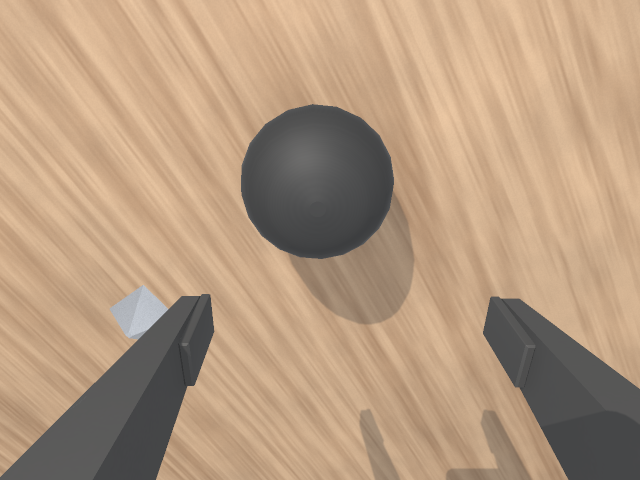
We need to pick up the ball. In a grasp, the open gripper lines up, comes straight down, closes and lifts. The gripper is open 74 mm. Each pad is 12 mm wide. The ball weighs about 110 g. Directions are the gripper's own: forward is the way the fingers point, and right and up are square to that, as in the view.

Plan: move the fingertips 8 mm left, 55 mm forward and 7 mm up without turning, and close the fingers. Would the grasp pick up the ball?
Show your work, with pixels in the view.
Open fingertips: (222, 215) and (415, 217)
Their height above the table: 72 mm
Way in: clear.
Between the pads: nothing. They close 2 mm short of it.
Answer: No.

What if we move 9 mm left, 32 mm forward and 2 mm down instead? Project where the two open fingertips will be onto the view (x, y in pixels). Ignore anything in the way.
(206, 263) and (422, 265)

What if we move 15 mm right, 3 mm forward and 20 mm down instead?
(273, 365) and (521, 366)
